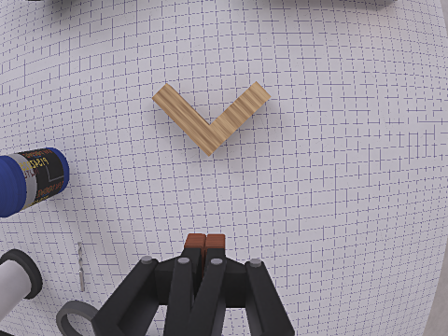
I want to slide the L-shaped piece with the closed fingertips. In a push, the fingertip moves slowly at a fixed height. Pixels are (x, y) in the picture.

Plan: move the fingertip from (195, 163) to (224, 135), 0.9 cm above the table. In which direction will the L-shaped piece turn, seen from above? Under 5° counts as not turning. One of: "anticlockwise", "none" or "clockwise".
anticlockwise
